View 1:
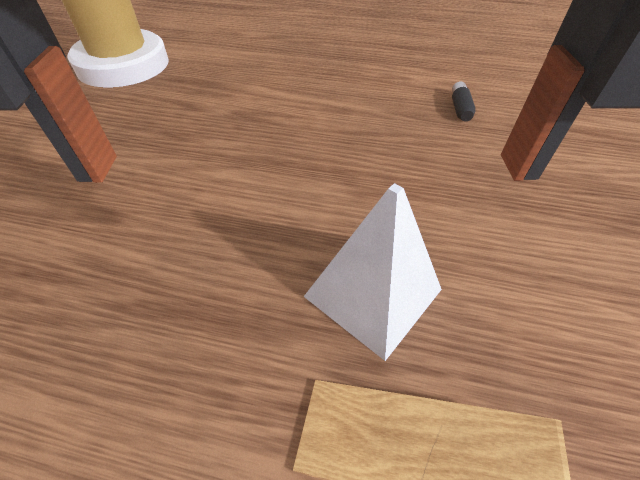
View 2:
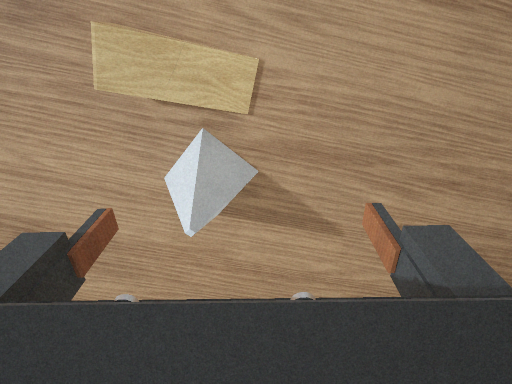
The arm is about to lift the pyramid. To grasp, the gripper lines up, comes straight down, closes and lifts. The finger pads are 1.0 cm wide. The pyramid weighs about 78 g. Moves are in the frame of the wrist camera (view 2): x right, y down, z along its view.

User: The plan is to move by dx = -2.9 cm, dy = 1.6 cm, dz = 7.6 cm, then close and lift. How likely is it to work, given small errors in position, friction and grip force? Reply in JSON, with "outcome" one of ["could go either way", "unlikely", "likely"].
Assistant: {"outcome": "unlikely"}
